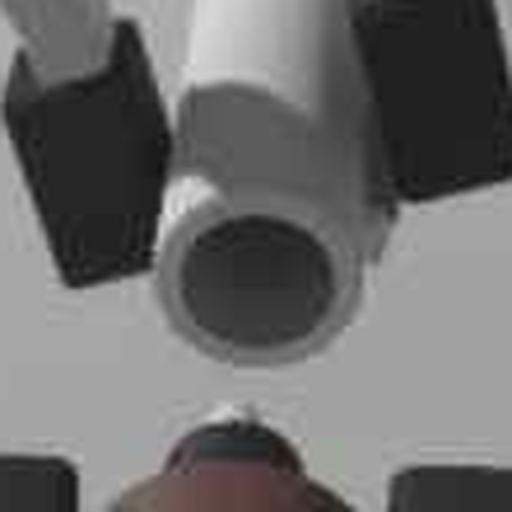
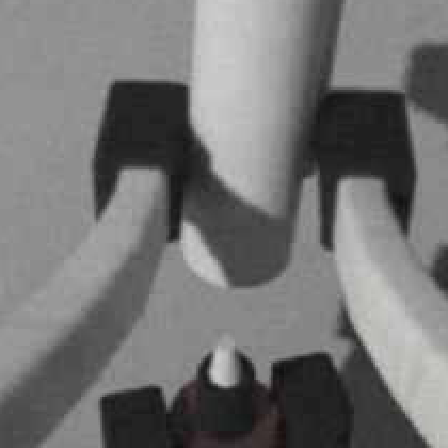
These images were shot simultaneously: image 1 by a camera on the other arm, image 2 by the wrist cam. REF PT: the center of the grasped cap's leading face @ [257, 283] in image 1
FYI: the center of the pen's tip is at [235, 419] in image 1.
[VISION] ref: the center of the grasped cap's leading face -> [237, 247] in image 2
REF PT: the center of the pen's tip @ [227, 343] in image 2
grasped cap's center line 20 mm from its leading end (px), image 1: [271, 139]
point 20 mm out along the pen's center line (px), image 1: [239, 256]
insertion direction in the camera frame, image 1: [-0.04, 0.58, -0.82]
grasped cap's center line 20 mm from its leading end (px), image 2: [249, 129]
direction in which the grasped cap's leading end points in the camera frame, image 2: [-0.05, 0.77, 0.64]
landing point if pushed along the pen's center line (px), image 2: [234, 337]
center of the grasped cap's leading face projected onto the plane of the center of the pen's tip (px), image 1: [255, 429]
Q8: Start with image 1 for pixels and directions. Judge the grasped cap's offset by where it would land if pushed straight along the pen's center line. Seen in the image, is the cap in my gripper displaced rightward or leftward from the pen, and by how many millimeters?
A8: Rightward, 1.2 mm
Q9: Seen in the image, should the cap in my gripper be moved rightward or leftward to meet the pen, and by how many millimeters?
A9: Leftward, 1.2 mm
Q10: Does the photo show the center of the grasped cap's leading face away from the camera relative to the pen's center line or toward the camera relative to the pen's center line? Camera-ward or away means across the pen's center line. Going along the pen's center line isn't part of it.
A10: away
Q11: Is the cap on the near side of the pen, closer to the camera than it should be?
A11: No
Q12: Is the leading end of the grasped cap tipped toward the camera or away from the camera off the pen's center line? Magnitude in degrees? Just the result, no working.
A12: 2.1° away
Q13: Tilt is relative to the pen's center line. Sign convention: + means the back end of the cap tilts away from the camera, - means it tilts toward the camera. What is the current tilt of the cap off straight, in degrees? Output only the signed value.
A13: -2.1
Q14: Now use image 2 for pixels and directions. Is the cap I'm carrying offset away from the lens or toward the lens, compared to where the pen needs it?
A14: It's offset away from the lens.
